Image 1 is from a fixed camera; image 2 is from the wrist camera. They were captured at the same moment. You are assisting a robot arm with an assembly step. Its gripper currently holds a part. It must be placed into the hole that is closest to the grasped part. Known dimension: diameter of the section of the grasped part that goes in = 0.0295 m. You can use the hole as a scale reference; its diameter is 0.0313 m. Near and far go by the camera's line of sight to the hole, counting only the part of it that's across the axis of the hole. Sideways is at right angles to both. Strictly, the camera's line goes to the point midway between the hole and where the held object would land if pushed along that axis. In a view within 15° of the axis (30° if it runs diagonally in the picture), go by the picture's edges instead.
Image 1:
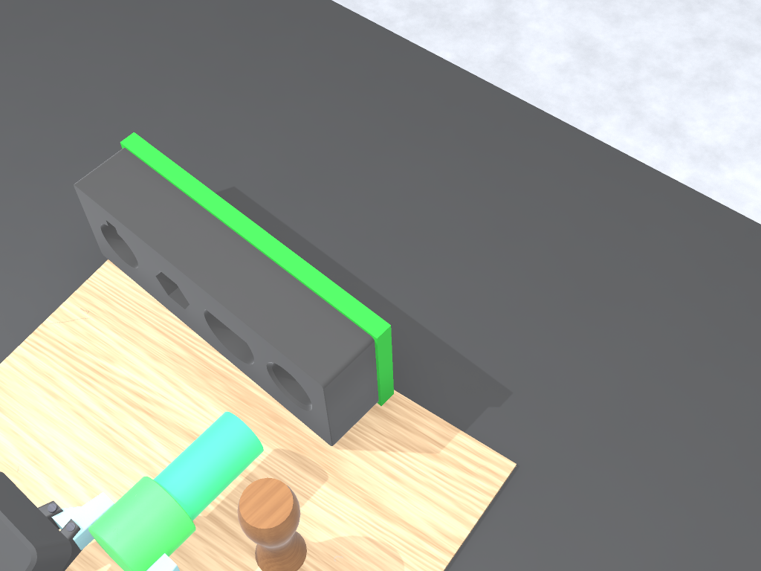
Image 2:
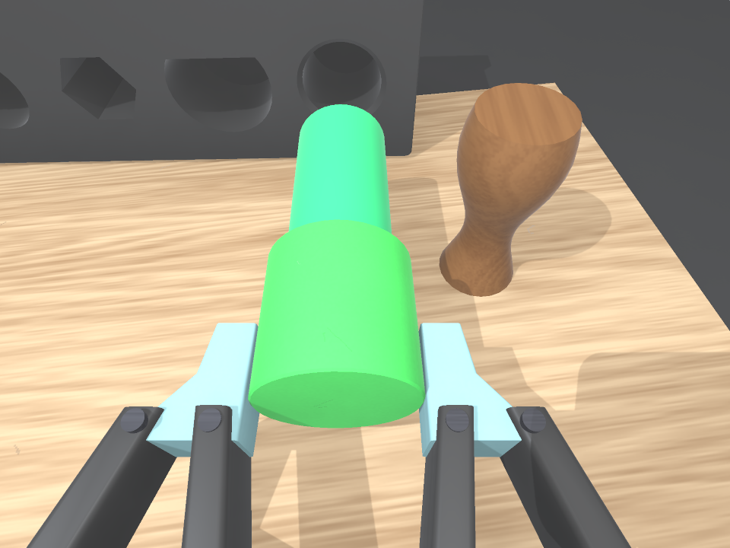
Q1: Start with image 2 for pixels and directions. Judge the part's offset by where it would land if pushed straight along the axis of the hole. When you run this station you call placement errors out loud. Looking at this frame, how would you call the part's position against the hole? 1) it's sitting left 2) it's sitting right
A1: 2
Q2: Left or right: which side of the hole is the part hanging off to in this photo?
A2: right
